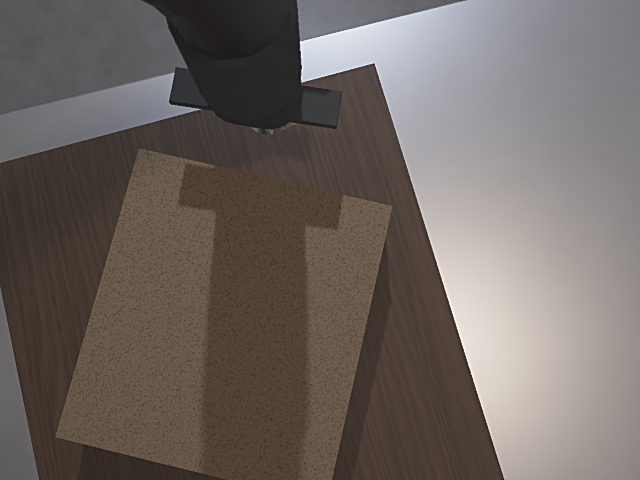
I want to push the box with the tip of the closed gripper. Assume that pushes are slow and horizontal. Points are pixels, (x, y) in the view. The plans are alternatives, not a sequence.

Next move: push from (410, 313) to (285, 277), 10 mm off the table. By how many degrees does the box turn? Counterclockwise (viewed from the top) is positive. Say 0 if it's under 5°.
21

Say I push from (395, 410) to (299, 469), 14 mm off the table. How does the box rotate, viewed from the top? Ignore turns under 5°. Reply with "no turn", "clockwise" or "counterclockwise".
clockwise

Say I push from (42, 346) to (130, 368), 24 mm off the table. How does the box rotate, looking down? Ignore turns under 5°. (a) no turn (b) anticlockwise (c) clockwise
b

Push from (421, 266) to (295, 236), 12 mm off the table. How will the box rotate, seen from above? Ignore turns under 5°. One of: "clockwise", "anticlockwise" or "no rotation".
anticlockwise

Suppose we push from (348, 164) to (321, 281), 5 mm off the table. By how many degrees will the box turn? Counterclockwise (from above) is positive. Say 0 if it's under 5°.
-8
